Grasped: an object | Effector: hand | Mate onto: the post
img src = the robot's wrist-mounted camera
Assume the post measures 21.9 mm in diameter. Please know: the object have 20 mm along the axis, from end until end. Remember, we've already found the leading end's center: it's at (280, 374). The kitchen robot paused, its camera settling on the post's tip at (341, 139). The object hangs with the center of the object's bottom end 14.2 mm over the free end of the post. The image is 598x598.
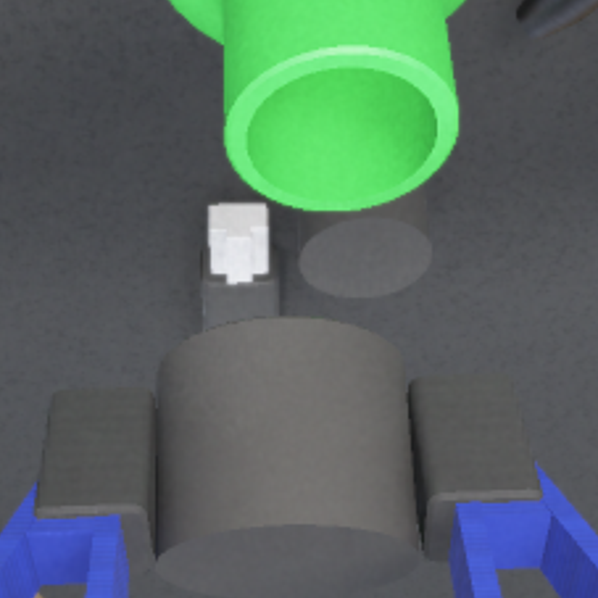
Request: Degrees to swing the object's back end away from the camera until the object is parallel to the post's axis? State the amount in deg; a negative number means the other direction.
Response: -5.4

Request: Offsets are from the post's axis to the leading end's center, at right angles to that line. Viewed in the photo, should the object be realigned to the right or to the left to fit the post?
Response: Right

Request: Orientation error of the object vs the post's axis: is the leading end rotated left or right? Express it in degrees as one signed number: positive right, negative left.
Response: +0.5

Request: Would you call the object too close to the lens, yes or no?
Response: No

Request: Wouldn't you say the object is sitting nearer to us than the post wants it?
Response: No
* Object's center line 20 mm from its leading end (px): (287, 562)
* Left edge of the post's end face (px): (230, 147)
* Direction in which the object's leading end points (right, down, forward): [-0.02, -0.92, 0.39]
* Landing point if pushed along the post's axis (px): (275, 261)
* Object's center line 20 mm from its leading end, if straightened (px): (288, 555)
